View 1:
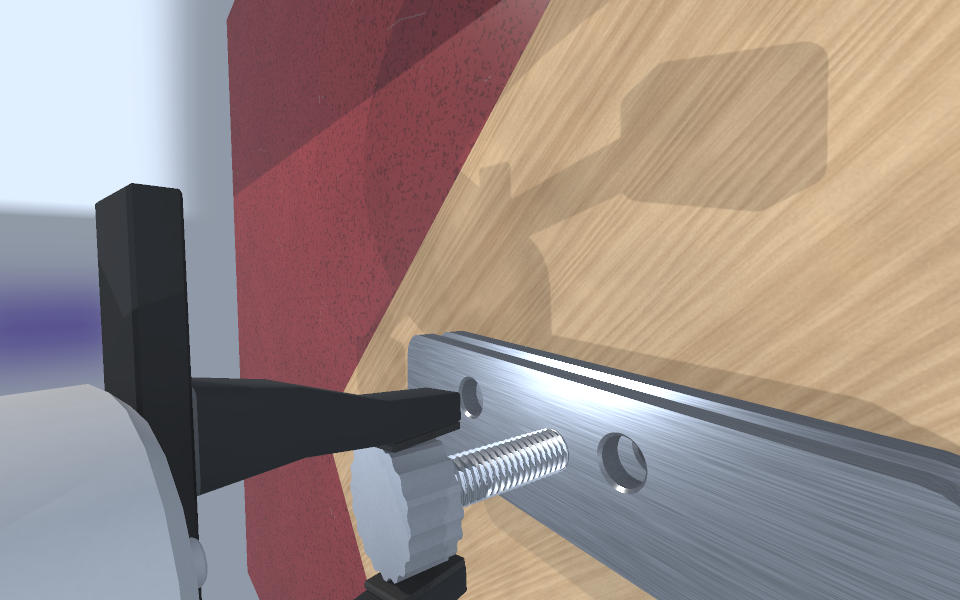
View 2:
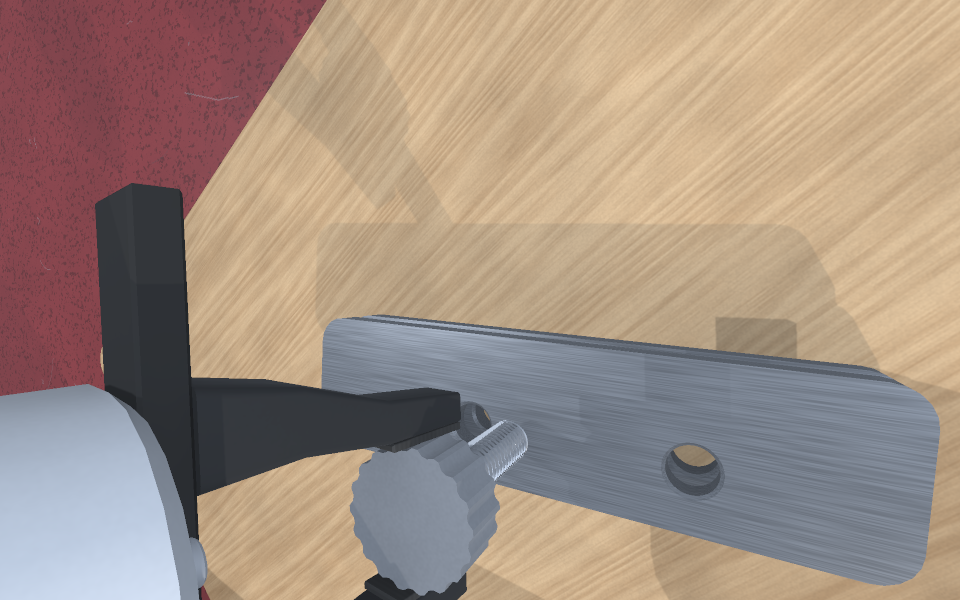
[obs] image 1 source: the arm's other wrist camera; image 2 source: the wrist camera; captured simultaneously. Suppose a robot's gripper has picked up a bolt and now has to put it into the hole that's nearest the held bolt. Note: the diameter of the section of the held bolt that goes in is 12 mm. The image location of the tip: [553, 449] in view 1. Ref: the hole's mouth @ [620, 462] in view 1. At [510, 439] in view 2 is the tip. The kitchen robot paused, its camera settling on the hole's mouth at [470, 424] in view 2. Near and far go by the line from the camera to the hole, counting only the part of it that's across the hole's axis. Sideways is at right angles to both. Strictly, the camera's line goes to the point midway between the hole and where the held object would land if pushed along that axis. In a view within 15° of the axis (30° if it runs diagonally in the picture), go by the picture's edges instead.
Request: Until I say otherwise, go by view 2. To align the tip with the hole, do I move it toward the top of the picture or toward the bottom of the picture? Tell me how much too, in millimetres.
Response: Up, 0.3 mm

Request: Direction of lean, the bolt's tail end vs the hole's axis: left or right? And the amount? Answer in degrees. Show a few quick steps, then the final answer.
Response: Tip at [510, 439]
50 mm back along its center line: [413, 515]
If it were straight, that would be at [413, 515]
The difference has a component of 0.0 px left
At about 4.36 px/mm, that's 0.0 / 4.36 = 0.0 mm
Its tail end leans asin(0.0 / 50) = 0° that way
=> 0 degrees

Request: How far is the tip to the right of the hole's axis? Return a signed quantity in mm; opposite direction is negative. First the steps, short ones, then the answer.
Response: Tip at [510, 439], hole at [470, 424]
Gap along the axis ≈ 7.0 mm
Pushed straight in, it lands at [518, 432]
Its miss has a component of 48.6 px right
Scale that way ≈ 2.94 px/mm
Offset = 48.6 / 2.94 = 16.5 mm
=> 16.5
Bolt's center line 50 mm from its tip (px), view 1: [385, 504]
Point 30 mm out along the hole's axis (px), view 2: [418, 455]
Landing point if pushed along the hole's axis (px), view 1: [571, 443]
